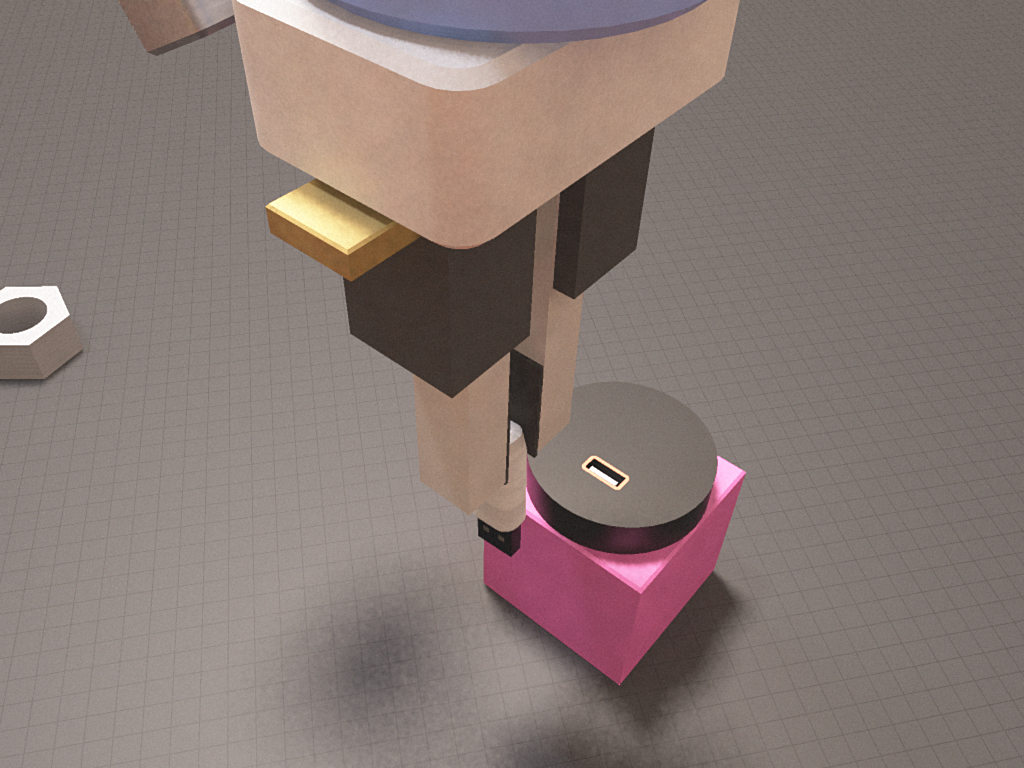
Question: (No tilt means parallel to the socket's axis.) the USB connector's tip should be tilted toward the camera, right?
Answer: no

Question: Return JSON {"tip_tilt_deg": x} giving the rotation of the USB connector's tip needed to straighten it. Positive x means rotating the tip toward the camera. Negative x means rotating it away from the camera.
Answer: {"tip_tilt_deg": -4.3}

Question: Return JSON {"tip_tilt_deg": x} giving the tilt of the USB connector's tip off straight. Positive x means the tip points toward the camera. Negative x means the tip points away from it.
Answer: {"tip_tilt_deg": 4.3}

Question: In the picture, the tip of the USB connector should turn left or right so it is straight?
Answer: left

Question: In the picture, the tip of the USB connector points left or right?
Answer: right

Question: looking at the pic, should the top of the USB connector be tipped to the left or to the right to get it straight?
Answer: right

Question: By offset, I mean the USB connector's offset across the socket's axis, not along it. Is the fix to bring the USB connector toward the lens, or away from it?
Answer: Away from the lens, 33.6 mm.

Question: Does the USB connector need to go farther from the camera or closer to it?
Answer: Farther from the camera, by 33.6 mm.

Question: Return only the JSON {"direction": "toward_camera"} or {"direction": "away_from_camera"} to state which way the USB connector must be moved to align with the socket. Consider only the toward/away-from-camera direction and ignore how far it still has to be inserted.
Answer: {"direction": "away_from_camera"}

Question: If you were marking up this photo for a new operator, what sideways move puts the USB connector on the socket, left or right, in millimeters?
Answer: Right, 28.6 mm

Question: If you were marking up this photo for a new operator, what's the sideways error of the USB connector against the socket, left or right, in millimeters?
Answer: Left, 28.6 mm

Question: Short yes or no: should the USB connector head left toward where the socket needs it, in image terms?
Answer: No
